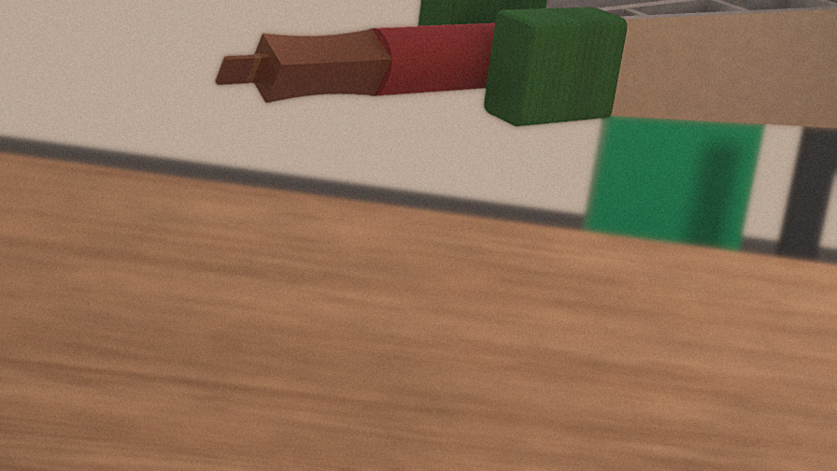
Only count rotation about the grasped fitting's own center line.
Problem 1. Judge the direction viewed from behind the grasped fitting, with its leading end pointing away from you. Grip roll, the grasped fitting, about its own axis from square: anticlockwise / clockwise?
anticlockwise
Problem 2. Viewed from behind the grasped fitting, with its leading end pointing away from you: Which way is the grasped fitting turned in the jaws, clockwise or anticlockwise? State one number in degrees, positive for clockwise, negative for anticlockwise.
-27
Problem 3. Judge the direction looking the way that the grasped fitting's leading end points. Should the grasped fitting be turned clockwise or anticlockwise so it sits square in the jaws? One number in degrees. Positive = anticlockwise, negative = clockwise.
-27
